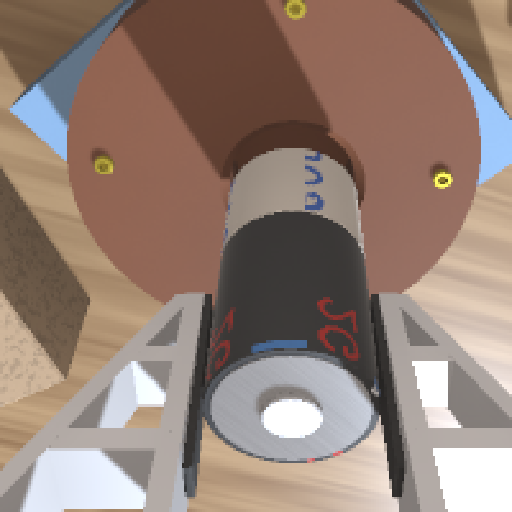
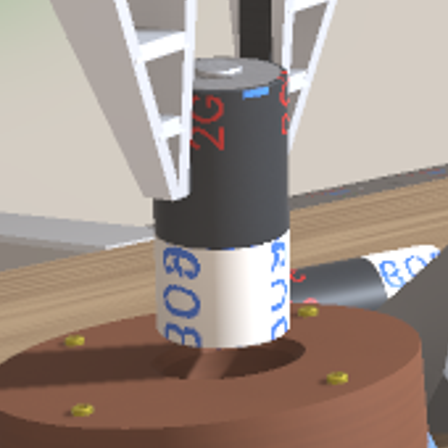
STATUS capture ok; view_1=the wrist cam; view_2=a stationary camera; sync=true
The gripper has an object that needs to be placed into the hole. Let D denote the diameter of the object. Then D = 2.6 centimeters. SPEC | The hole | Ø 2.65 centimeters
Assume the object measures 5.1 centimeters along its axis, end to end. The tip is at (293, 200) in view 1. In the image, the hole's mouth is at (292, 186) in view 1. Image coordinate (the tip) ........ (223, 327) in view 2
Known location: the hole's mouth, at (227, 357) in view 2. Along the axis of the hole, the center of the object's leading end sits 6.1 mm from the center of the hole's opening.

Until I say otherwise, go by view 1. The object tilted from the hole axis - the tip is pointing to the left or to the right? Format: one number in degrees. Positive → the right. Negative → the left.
+1
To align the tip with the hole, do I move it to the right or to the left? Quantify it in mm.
0 mm
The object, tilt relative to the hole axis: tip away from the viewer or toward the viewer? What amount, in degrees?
Toward, 7°
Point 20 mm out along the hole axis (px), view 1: (294, 240)
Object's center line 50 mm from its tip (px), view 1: (291, 411)
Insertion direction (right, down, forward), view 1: [0.00, -0.43, 0.90]
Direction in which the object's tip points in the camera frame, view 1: [0.02, -0.53, 0.85]
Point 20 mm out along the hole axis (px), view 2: (217, 257)
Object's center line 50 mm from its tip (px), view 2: (218, 72)
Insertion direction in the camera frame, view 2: [0.12, 0.93, 0.36]
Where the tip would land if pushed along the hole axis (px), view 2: (226, 357)
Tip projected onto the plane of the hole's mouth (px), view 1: (292, 185)
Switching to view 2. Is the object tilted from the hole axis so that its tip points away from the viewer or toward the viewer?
Away
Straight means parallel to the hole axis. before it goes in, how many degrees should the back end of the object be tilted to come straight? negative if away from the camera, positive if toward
-5°
